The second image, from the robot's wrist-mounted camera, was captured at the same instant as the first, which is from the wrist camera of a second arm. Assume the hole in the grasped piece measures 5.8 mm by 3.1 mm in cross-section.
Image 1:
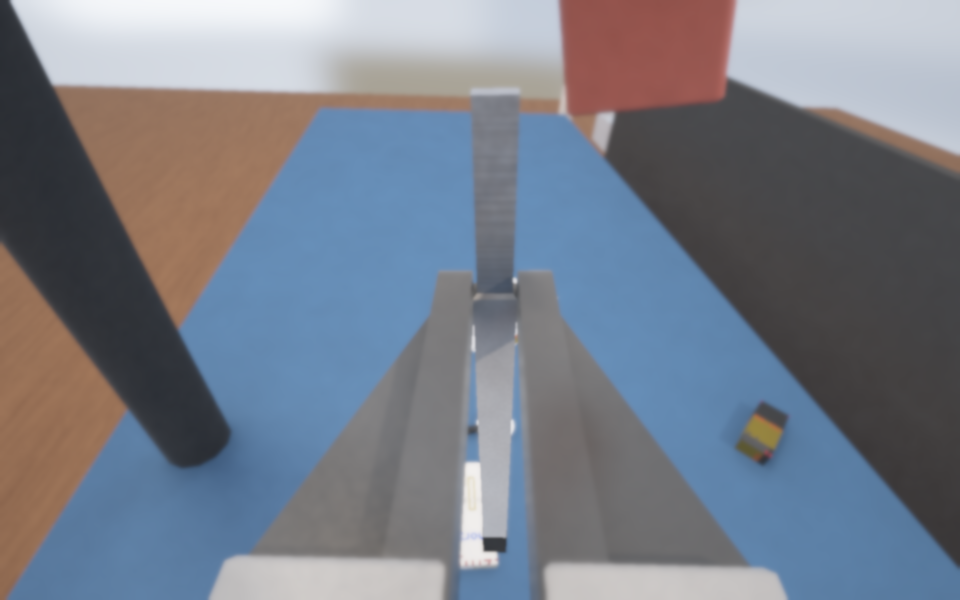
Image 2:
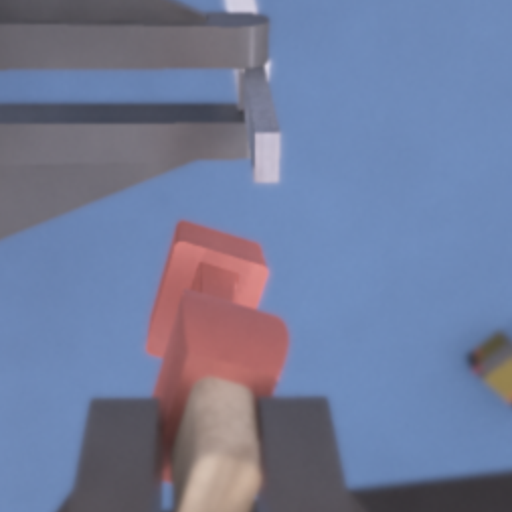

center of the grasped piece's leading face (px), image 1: [643, 92]
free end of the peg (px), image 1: [495, 91]
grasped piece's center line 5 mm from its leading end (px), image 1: [644, 31]
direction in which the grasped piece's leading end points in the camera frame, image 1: [0.20, 0.76, 0.62]
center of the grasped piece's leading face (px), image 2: [204, 283]
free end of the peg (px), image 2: [267, 158]
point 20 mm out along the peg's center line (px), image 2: [281, 235]
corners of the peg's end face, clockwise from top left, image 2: [255, 133], [280, 133], [278, 183], [254, 183]
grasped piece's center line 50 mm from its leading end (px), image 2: [215, 499]
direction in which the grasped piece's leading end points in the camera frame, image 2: [-0.01, -0.46, 0.89]
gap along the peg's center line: 1.4 mm
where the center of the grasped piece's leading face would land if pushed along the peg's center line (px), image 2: [204, 278]
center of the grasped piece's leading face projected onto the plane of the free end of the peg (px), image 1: [639, 108]

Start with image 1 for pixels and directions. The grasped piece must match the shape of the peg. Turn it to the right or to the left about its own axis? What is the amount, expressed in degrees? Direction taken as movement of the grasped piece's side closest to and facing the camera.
right, 18°

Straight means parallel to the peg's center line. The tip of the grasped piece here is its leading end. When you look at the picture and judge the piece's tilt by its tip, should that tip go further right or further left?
The tip should go further left.

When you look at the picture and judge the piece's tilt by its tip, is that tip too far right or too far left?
The tip is too far right.

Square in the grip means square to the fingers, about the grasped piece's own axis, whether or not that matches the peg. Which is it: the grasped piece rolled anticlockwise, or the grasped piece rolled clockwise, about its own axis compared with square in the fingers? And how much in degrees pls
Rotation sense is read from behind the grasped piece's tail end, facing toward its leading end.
clockwise, 18°

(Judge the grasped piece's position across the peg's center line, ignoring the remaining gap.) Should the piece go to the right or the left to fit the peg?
It should go to the left.

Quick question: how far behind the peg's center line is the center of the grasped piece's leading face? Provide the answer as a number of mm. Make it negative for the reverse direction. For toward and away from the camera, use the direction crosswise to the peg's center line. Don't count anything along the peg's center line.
-4.8

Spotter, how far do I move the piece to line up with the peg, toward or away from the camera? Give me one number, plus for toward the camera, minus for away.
-4.8 mm

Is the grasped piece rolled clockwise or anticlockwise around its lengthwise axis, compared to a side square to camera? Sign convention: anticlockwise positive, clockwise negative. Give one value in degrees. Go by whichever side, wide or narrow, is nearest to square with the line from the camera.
-3

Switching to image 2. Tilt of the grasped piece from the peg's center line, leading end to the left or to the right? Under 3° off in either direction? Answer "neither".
neither

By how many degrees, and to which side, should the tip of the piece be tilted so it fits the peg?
2° to the right
